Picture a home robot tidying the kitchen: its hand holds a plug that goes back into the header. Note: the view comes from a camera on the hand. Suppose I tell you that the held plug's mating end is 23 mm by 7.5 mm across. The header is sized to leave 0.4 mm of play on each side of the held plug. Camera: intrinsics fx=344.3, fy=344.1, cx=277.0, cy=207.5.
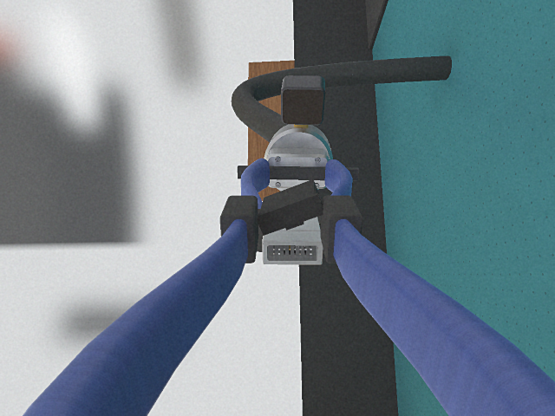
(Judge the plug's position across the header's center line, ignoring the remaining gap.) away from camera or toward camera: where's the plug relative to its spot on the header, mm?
toward camera, 29.7 mm
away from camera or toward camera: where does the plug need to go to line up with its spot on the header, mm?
away from camera, 29.7 mm
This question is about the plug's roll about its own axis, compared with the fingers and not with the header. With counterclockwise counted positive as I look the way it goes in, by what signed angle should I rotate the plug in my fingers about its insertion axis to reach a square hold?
-22°
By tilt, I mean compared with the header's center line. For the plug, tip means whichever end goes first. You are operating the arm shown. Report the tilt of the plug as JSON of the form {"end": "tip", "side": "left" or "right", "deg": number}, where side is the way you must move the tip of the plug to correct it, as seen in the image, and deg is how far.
{"end": "tip", "side": "left", "deg": 2}
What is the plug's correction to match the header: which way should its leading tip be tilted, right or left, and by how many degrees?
Left, 2 degrees
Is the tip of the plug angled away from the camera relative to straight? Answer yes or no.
yes
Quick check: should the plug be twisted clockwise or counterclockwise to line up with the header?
clockwise
